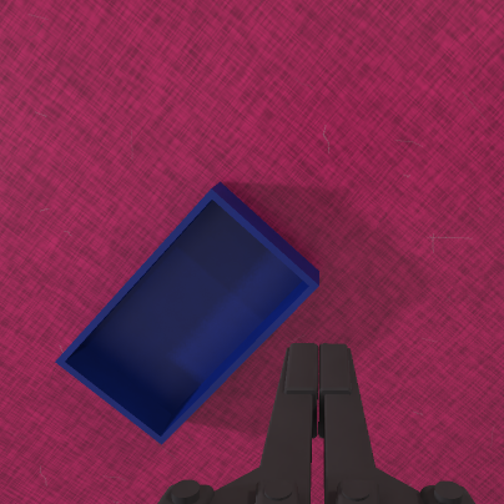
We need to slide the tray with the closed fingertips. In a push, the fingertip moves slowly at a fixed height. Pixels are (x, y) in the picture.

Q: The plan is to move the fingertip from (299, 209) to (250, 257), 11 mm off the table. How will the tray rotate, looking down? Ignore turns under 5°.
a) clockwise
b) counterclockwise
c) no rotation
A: c
